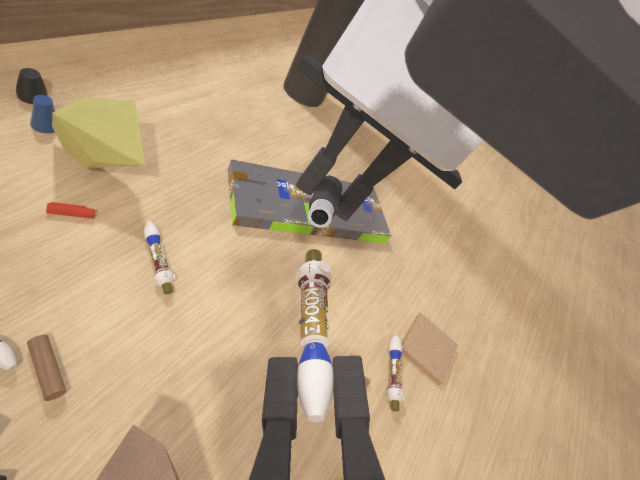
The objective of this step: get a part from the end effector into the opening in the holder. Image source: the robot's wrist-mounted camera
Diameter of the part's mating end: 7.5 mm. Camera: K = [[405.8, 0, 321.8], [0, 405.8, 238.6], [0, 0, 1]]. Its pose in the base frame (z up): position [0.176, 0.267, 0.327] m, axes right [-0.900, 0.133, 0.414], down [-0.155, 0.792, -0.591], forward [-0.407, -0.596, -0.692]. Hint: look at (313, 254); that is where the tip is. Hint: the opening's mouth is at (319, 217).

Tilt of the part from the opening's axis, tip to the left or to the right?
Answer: Left

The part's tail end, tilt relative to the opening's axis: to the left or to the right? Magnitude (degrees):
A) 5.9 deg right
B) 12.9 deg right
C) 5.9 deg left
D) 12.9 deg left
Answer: B

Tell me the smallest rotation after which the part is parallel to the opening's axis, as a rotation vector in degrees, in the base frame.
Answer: [7, 0, -14]

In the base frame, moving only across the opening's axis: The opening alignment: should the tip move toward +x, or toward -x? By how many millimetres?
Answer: 3.0 mm +x

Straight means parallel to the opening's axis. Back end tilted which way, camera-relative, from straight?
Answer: Away from the camera.

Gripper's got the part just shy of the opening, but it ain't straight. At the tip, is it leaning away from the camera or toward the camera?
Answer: Toward

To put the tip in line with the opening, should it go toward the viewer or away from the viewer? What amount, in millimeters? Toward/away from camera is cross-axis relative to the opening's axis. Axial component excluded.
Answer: 3.4 mm toward

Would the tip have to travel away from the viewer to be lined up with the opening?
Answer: No

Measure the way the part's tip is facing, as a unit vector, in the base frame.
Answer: [-0.17, -0.98, -0.11]

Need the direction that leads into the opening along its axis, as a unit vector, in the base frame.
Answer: [-0.40, -0.89, -0.22]

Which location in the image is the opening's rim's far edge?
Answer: (317, 223)

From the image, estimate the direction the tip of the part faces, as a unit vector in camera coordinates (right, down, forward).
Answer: [-0.02, -0.68, 0.73]

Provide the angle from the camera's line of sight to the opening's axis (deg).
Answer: 29.3

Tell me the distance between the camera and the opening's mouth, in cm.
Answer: 21.1 cm

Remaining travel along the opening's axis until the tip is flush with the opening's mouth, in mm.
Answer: 29.2 mm

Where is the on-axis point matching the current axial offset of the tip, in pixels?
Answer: (309, 246)

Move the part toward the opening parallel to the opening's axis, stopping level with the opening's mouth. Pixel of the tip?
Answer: (323, 224)

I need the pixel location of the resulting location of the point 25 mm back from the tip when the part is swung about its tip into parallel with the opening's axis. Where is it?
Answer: (303, 287)
